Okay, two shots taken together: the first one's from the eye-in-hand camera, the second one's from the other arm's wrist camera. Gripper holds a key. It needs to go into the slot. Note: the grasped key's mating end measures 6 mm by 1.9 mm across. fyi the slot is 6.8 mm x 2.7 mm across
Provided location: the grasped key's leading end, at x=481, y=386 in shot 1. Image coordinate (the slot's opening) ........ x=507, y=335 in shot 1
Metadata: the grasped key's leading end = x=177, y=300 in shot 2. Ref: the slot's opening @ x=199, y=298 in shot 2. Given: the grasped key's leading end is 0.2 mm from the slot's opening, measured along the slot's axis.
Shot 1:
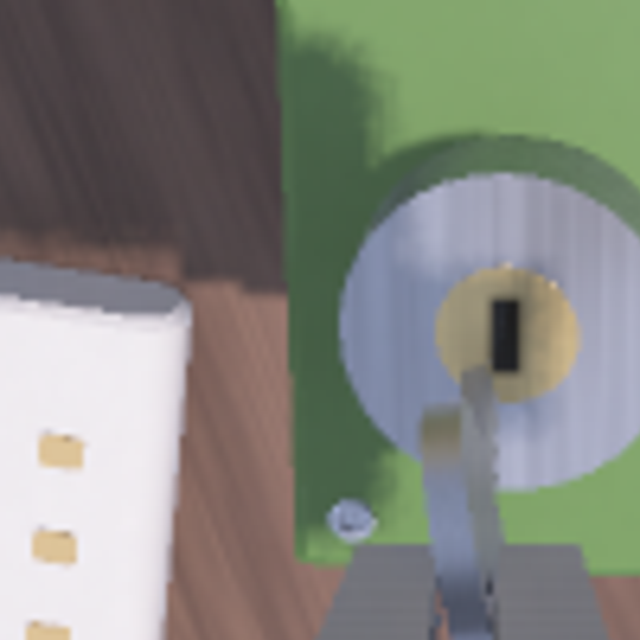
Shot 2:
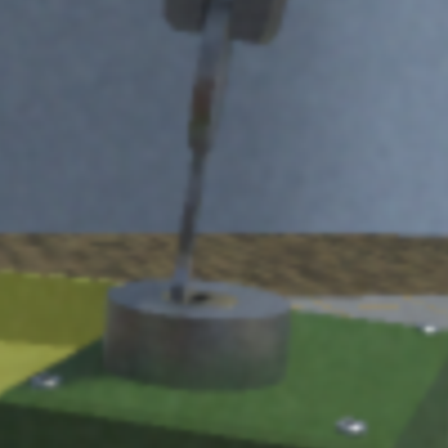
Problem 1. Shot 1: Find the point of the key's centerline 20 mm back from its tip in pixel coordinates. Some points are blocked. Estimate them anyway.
x=477, y=483
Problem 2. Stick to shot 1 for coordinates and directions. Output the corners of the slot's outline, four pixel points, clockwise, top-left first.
x=490, y=295, x=522, y=296, x=523, y=373, x=491, y=372
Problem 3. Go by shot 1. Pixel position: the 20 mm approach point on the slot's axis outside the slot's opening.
x=481, y=428
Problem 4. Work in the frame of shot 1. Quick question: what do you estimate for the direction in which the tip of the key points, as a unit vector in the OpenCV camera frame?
[0.00, -0.37, 0.93]
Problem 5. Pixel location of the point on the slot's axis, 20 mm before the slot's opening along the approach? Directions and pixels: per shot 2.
x=209, y=166
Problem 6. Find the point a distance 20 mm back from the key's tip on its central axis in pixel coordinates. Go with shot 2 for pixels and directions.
x=198, y=167
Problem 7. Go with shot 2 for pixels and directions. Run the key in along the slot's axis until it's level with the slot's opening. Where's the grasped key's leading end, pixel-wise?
x=177, y=301
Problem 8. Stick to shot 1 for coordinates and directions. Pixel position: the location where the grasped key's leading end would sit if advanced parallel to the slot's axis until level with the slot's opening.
x=482, y=385
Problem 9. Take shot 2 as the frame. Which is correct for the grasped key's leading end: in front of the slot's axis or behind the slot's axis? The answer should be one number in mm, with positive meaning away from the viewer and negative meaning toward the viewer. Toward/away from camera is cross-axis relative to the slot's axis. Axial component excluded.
-4
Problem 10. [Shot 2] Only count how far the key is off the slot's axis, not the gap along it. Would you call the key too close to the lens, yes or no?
Yes
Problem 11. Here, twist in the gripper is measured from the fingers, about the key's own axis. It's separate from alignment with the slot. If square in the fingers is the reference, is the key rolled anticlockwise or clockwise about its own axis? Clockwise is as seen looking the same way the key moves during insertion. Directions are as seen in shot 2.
Anticlockwise
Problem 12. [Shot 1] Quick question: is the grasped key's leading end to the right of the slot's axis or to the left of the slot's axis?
Left
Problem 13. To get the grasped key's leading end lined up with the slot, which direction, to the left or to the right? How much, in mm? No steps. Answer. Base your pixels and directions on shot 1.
1 mm right
